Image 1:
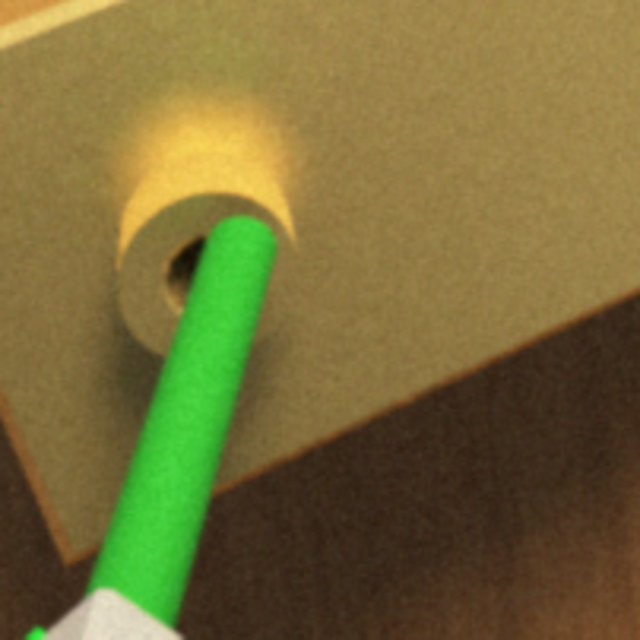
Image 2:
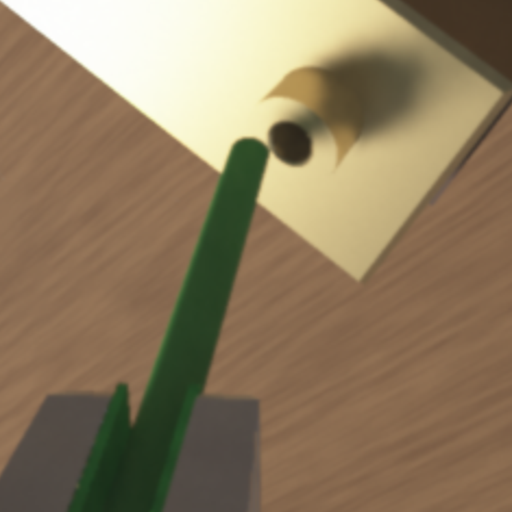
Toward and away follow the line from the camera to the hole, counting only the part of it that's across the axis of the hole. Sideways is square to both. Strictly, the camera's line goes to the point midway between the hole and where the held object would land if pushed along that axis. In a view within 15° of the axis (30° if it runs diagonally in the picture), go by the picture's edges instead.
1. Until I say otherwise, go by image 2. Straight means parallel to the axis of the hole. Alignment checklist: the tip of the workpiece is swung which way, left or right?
left
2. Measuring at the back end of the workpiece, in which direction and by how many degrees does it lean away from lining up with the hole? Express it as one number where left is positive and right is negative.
-17°
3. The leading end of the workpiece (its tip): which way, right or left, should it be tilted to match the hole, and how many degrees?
Right, 17°
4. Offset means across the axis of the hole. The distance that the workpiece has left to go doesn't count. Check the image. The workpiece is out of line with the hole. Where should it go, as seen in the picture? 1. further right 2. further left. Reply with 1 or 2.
1
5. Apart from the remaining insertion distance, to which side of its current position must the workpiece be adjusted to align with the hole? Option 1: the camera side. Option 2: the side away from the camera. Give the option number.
1
